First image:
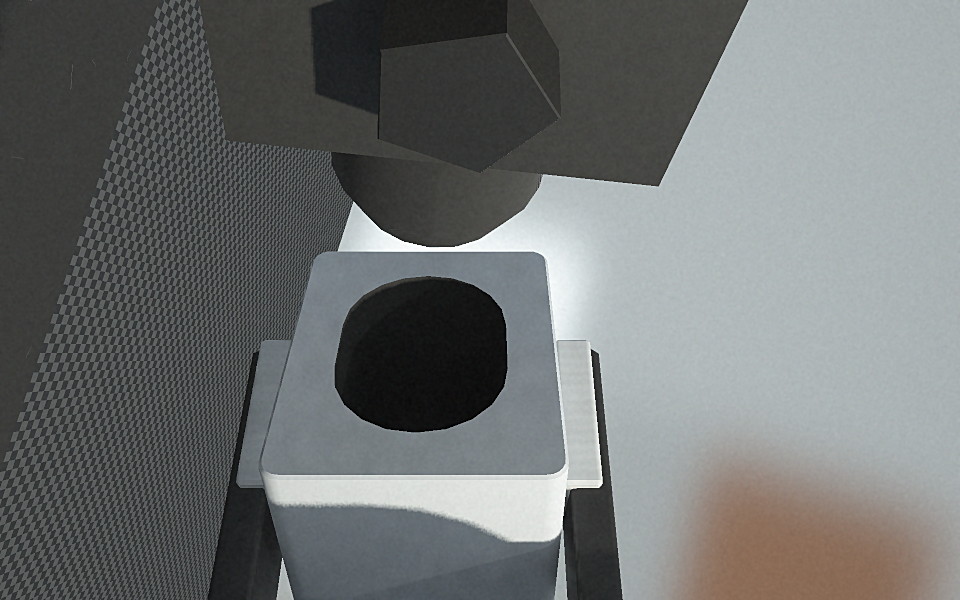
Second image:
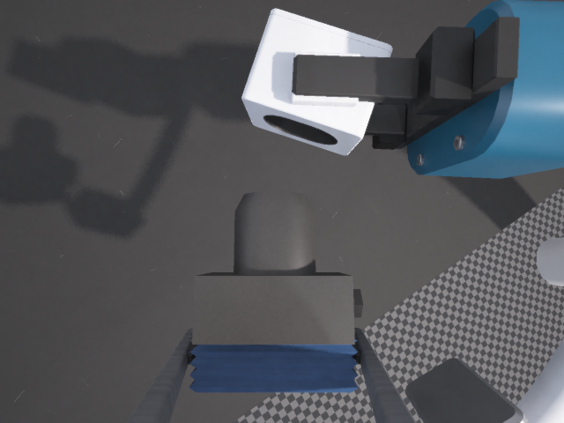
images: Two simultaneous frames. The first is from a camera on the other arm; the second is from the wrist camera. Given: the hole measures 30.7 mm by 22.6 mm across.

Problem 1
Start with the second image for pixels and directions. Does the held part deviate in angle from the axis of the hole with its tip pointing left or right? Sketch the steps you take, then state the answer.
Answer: Tip at [274, 196]
50 mm back along its center line: [274, 331]
If it were straight, that would be at [232, 319]
The difference has a component of 42.1 px right
At about 2.68 px/mm, that's 42.1 / 2.68 = 15.7 mm
Its back end leans asin(15.7 / 50) = 18° that way, so its tip points left
=> Left

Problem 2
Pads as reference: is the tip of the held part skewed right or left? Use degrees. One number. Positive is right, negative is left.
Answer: 0

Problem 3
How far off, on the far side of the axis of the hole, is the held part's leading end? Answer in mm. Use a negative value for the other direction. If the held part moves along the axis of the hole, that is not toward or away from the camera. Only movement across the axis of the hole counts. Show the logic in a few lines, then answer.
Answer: The second image: tip at [274, 196], hole at [300, 130]
The first image: tip at [436, 161], hole at [422, 345]
Let g be the gap along the axis, d the offset away from the second image's camera, and s the offset to the right in the second image
s ≈ -1.1 mm
In the second image it looks 26.1 mm out along the axis: 0.97 g + 0.24 d = 26.1
In the first image it looks 2.8 mm across the axis (right is positive): -0.99 d - 0.16 s = 2.8
Solving: g = 27.6 mm, d = -2.7 mm
=> -2.7

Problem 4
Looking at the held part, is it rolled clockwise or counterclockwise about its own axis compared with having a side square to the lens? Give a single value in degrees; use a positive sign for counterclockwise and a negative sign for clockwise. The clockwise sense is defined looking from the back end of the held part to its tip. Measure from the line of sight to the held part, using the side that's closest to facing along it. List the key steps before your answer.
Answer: Across its tip, its midline runs from [243, 196] to [305, 196]
Square to the camera, that would run from [243, 195] to [305, 196]
So it's rolled about 1° counterclockwise
=> 1

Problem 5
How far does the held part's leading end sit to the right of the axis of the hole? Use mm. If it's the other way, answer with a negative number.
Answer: -1.1

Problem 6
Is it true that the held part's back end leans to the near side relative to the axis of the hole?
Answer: Yes

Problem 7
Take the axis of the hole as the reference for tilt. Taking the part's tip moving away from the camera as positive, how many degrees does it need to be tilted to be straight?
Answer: -9°
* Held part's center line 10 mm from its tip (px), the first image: [443, 96]
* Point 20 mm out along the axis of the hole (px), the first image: [415, 221]
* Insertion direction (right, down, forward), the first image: [0.00, 0.77, 0.63]
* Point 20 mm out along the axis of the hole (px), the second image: [283, 179]
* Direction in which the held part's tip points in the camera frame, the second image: [0.00, -0.99, 0.14]
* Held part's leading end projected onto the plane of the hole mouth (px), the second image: [298, 128]
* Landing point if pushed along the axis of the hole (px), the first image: [443, 341]

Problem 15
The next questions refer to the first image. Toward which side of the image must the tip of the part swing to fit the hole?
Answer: Right

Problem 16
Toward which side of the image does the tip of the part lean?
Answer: Left

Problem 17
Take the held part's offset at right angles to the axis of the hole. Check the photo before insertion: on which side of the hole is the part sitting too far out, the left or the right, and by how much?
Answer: The right, 2.8 mm

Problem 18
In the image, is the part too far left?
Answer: No
